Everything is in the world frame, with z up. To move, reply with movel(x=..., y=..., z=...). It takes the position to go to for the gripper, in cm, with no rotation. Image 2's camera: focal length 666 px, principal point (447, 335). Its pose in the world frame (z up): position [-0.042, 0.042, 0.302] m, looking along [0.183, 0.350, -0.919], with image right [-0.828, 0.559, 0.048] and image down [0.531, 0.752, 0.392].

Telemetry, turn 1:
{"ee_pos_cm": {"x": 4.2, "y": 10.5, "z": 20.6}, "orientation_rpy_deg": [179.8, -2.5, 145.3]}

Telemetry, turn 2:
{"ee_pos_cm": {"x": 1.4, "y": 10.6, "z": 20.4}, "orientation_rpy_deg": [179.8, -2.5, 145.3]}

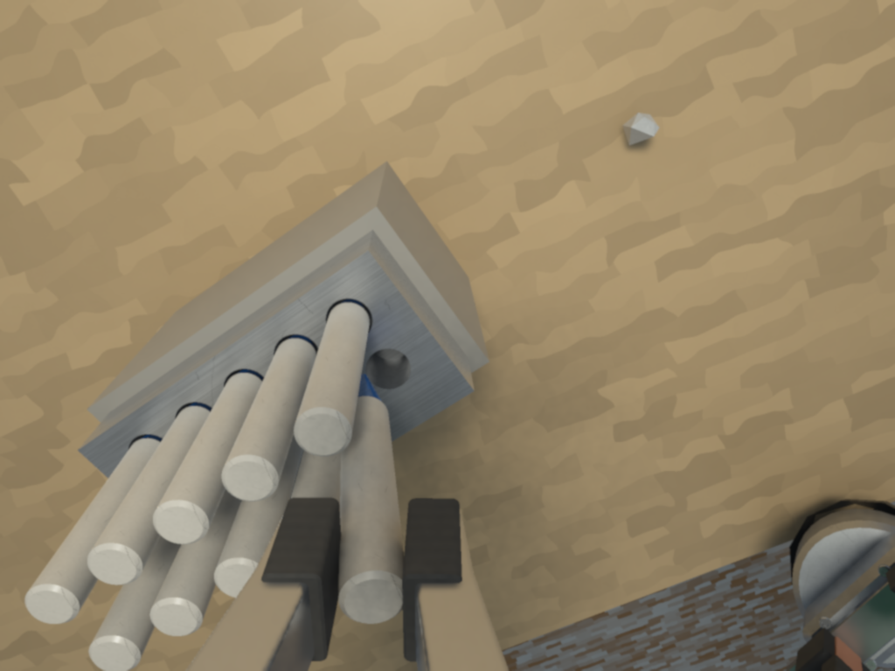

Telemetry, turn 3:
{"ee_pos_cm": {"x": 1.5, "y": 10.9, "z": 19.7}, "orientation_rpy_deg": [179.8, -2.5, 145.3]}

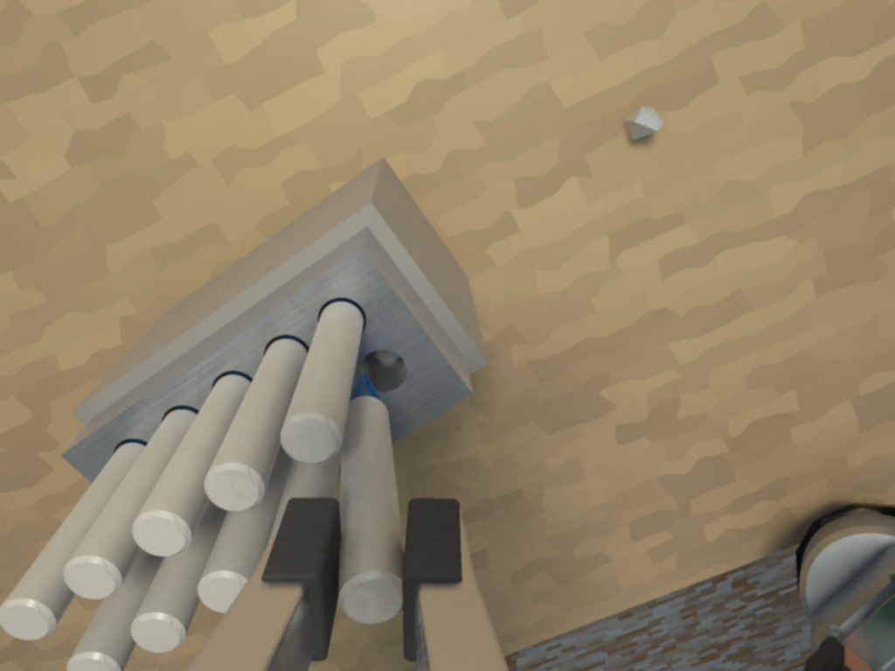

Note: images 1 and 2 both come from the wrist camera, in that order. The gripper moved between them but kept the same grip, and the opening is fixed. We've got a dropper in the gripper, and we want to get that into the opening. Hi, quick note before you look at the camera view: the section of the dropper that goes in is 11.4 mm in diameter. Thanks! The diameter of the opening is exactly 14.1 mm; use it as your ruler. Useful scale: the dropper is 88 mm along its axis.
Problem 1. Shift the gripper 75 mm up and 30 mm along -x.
movel(x=-1.5, y=10.9, z=27.2)

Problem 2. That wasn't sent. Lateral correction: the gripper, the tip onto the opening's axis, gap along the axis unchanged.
movel(x=1.0, y=11.2, z=19.7)
